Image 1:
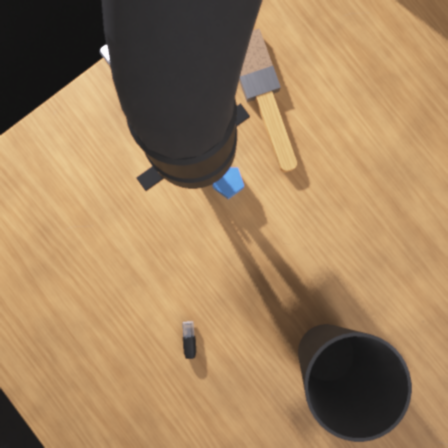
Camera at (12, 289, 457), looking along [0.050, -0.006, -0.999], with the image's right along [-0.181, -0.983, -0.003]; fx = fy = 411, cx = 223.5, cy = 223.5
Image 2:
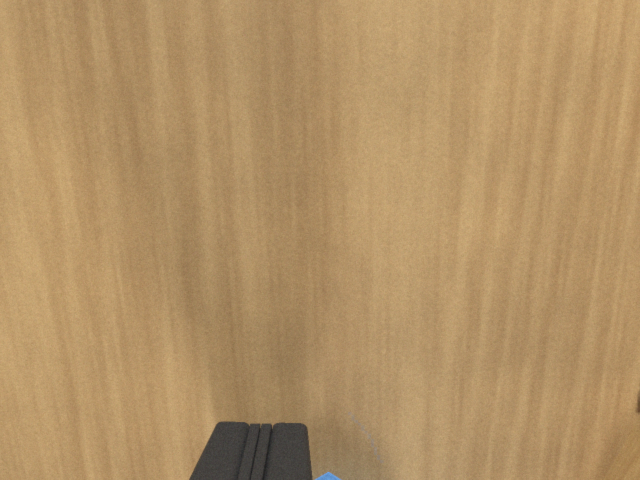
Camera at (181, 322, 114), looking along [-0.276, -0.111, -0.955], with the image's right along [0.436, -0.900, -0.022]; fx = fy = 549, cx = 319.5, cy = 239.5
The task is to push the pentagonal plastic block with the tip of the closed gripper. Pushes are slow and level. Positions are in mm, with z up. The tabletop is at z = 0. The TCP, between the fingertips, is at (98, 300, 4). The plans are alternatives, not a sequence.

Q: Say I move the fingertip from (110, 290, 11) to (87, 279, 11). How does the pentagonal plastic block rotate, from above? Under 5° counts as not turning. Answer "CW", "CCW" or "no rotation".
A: no rotation

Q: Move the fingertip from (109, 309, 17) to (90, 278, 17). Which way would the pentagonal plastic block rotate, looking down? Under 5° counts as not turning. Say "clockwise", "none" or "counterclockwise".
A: clockwise

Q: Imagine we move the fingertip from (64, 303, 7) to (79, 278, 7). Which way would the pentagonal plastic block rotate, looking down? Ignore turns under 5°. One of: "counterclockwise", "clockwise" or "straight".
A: clockwise

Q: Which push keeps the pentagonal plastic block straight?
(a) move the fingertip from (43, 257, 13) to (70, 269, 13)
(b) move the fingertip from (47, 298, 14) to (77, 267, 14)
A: (a)

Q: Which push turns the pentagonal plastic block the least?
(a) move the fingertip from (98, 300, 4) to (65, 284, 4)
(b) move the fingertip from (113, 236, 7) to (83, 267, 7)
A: (b)
